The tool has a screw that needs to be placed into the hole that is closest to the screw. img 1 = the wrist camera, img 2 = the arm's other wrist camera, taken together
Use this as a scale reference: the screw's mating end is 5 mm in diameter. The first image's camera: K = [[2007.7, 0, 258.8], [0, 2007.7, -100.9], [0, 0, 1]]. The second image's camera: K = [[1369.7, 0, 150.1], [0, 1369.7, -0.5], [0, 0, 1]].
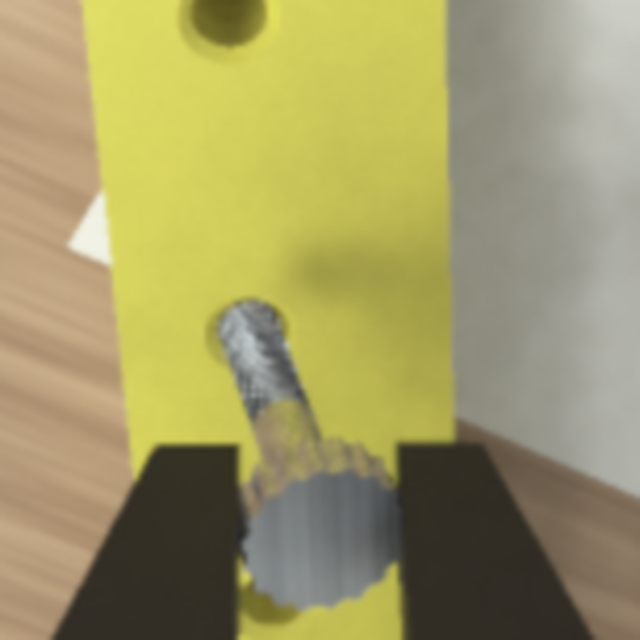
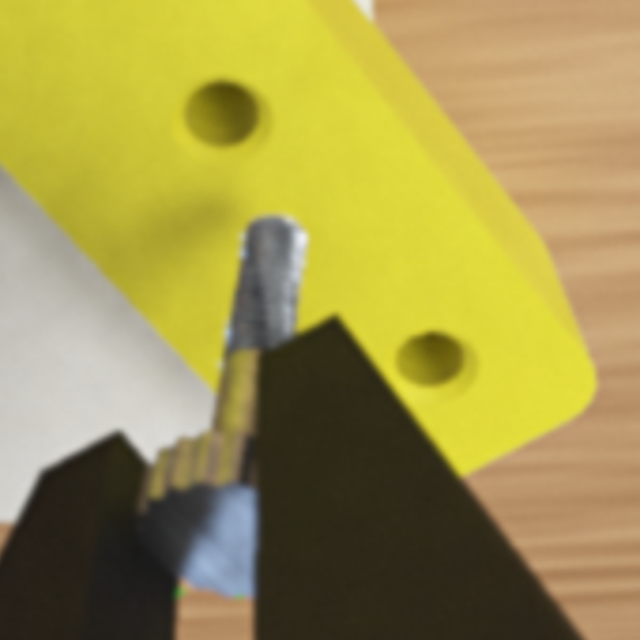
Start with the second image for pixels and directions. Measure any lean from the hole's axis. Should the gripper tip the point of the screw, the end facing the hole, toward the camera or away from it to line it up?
Away from it
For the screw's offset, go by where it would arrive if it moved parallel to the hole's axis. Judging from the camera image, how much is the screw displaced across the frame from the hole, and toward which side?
4 mm toward the right
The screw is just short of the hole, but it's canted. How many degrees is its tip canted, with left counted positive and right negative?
-9°
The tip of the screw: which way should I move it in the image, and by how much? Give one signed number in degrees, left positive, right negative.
9°
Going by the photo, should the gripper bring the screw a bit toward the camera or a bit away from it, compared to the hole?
A bit toward the camera, 6 mm.
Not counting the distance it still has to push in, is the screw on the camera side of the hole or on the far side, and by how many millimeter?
On the far side, 6 mm.
